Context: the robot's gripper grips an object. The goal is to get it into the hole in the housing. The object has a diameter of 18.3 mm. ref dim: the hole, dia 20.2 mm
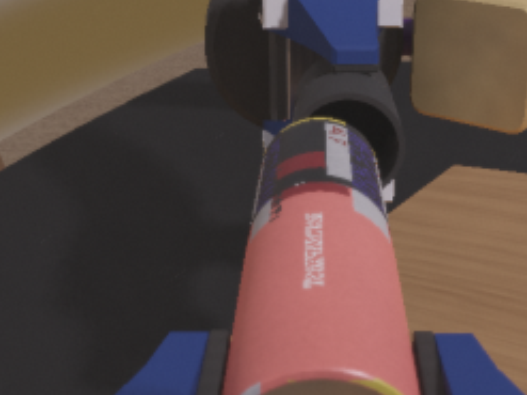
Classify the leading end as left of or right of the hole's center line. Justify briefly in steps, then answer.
Leading end at (319, 171), hole at (347, 148)
Gap along the axis ≈ 29.7 mm
Pushed straight in, it lands at (320, 118)
Its miss has a component of 26.1 px left
Scale that way ≈ 5.14 px/mm
Offset = 26.1 / 5.14 = 5.1 mm
=> Left

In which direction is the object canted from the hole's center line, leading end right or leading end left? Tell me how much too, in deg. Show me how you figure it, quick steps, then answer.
Leading end at (319, 171)
50 mm back along its center line: (320, 353)
If it were straight, that would be at (316, 348)
The difference has a component of 3.6 px right
At about 9.89 px/mm, that's 3.6 / 9.89 = 0.4 mm
Its rear end leans asin(0.4 / 50) = 0° that way
=> 0 degrees

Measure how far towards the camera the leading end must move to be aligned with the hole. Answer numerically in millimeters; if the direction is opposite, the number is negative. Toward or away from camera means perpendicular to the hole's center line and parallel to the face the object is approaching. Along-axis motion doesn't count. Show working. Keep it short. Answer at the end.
Leading end at (319, 171), hole at (347, 148)
Gap along the axis ≈ 29.7 mm
Pushed straight in, it lands at (320, 118)
Its miss has a component of 31.0 px closer to the camera
Scale that way ≈ 4.78 px/mm
Offset = 31.0 / 4.78 = 6.5 mm
=> -6.5

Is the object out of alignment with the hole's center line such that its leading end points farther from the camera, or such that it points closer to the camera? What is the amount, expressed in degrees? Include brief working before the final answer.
If it were straight, the object would be seen about 21° from end-on
It's seen about 22° from end-on
Its rear end leans 22 - 21 = 1° farther from the camera, so its leading end points closer to the camera
=> Closer, 1 degree
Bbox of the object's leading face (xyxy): [261, 117, 377, 222]
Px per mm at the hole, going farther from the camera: 4.7
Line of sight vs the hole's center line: 19 degrees
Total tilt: 1 degree
